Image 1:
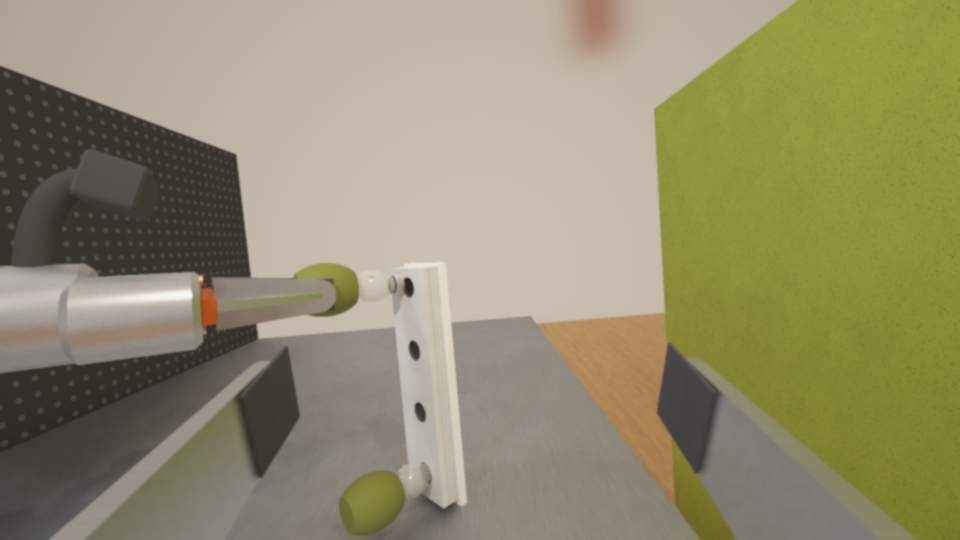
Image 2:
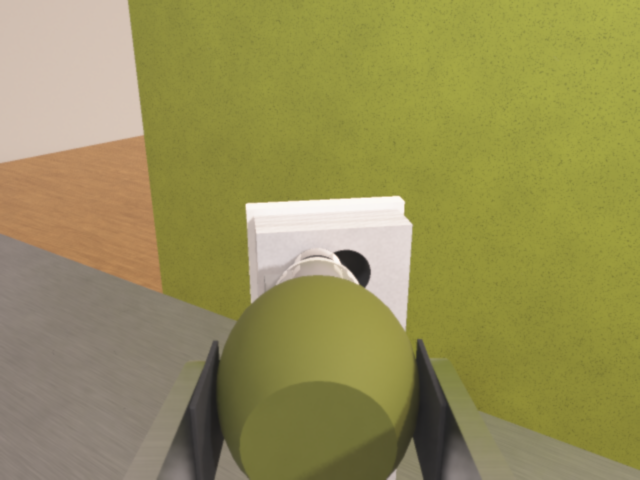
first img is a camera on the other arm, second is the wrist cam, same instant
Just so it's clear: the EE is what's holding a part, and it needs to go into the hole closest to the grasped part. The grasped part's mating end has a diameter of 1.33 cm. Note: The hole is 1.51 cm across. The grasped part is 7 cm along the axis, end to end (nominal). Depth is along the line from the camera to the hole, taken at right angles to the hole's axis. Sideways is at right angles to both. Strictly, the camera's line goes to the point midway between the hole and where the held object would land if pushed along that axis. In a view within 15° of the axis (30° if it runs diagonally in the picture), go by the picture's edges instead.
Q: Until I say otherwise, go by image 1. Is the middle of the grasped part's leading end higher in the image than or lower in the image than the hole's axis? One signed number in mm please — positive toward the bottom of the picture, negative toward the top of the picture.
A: -3
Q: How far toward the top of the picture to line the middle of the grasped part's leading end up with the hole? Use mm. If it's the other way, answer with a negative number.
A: -3
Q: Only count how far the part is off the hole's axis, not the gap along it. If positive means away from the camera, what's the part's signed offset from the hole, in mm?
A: +7 mm
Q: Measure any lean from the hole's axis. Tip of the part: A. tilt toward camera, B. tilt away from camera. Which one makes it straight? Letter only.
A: B
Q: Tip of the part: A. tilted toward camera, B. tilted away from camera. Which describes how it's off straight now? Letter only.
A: A
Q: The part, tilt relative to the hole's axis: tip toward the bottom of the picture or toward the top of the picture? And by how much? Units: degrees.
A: 3.8° down
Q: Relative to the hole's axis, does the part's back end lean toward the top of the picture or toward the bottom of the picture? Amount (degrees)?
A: 3.8° up
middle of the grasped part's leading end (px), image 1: [400, 284]
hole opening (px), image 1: [408, 287]
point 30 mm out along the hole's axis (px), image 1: [369, 293]
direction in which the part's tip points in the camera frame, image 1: [0.82, -0.05, 0.57]
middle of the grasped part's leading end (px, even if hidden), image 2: [317, 270]
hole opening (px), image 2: [344, 274]
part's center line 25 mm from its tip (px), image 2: [317, 311]
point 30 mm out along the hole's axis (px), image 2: [370, 331]
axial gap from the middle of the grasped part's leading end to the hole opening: 1 mm
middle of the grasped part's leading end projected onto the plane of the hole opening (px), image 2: [316, 268]
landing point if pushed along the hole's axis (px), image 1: [402, 283]
